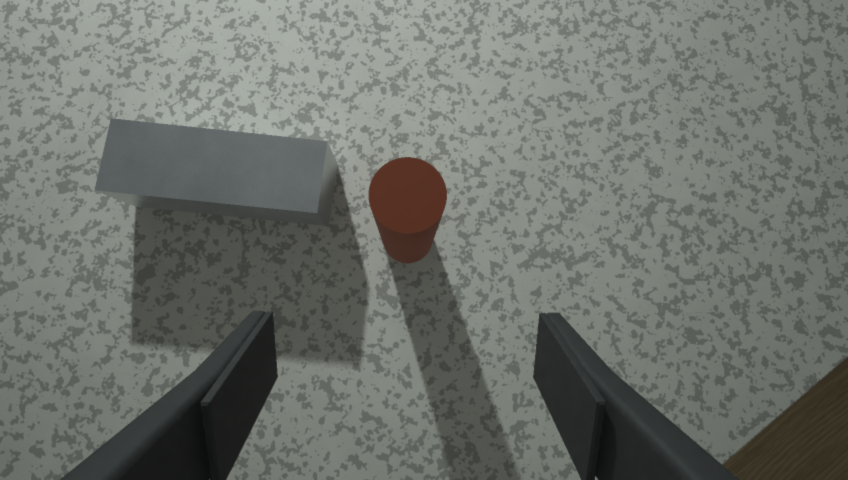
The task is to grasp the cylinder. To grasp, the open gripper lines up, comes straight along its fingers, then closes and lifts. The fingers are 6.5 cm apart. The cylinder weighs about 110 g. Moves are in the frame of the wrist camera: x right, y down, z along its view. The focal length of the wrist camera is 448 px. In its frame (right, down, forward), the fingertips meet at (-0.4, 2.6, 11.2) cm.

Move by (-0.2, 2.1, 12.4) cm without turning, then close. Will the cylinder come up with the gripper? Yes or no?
No

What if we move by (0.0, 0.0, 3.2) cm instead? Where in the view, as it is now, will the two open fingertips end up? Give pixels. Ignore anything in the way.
(308, 321) and (511, 322)

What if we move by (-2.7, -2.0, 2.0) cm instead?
(205, 259) and (427, 261)
